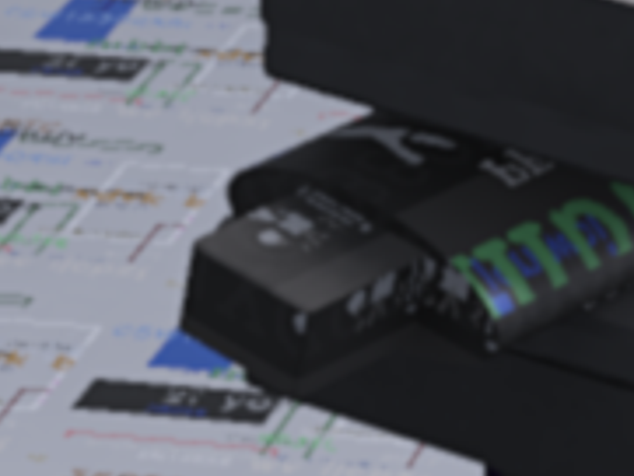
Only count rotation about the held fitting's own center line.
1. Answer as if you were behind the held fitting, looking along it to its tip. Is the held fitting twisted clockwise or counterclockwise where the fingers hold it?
Counterclockwise
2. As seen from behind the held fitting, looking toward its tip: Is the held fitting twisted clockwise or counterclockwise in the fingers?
Counterclockwise
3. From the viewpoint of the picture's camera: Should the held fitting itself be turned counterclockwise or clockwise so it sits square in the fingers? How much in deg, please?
9.3° counterclockwise
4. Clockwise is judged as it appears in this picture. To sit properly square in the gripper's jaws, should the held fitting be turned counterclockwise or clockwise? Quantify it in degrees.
9.3° counterclockwise
